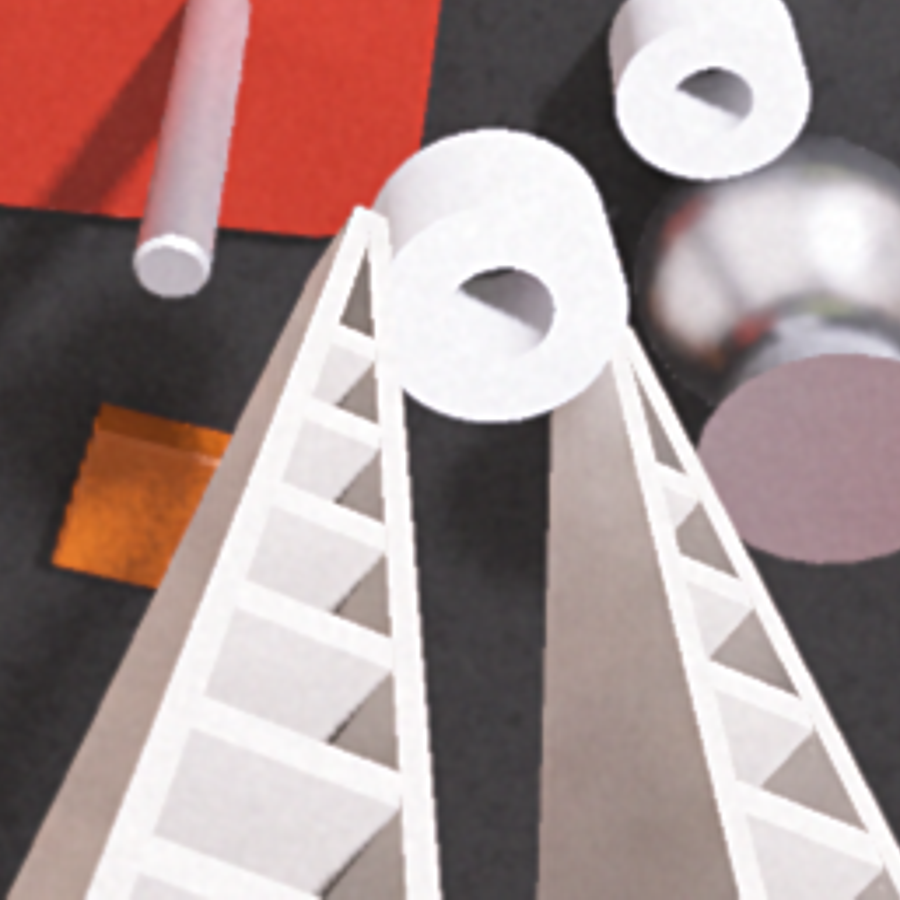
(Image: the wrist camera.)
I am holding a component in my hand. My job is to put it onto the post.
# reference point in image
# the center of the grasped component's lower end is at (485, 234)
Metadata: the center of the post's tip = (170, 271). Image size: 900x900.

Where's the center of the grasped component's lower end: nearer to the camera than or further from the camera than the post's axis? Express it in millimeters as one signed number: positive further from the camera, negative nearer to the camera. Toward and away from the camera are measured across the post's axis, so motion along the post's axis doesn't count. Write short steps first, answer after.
Leading end at (485, 234), post at (170, 271)
Gap along the axis ≈ 4.2 mm
Pushed straight on, it lands at (484, 198)
Its miss has a component of 96.5 px nearer to the camera
Scale that way ≈ 9.56 px/mm
Offset = 96.5 / 9.56 = 10.1 mm
=> -10.1
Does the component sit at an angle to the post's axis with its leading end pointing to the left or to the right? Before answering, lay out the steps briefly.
Leading end at (485, 234)
10 mm back along its center line: (500, 313)
If it were straight, that would be at (488, 325)
The difference has a component of 11.2 px to the right
At about 13.33 px/mm, that's 11.2 / 13.33 = 0.8 mm
Its back end leans asin(0.8 / 10) = 5° that way, so its leading end points to the left
=> left
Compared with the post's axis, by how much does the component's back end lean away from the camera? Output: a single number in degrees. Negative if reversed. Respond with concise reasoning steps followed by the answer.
If it were straight, the component would be seen about 41° from end-on
It's seen about 35° from end-on
Its back end leans 41 - 35 = 6° nearer to the camera, so its leading end points further from the camera
=> -6
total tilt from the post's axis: 8°
